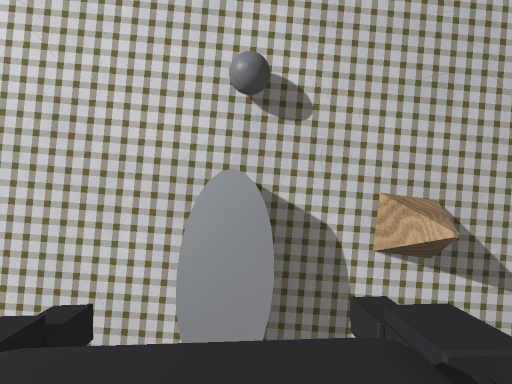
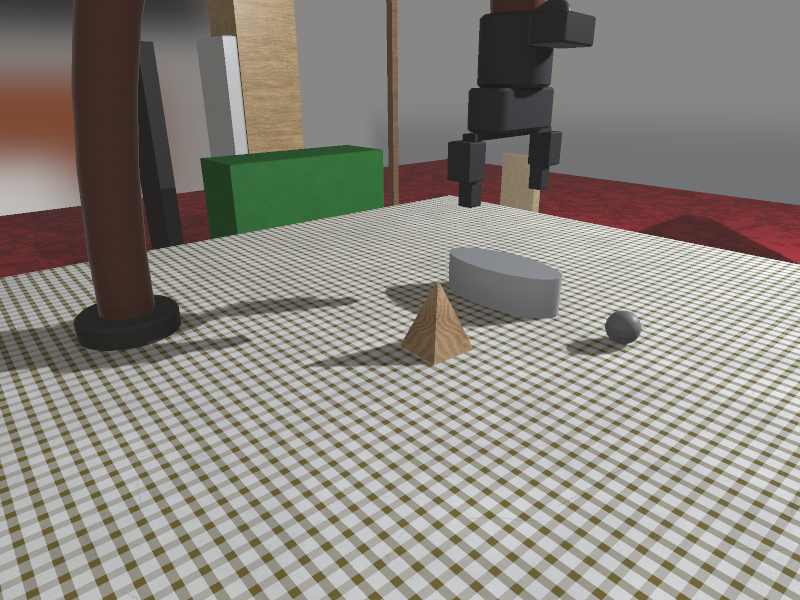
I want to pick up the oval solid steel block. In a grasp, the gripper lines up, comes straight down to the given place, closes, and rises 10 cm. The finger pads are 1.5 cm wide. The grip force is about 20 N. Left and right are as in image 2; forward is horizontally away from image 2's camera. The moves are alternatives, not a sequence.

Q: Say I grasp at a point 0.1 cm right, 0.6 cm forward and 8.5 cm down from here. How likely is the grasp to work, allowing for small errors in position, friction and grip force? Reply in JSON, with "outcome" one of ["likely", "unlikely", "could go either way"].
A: {"outcome": "could go either way"}

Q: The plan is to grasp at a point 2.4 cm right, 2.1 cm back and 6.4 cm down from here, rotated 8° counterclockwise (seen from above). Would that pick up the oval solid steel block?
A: No

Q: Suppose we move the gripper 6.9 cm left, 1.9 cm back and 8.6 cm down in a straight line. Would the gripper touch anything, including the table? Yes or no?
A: Yes
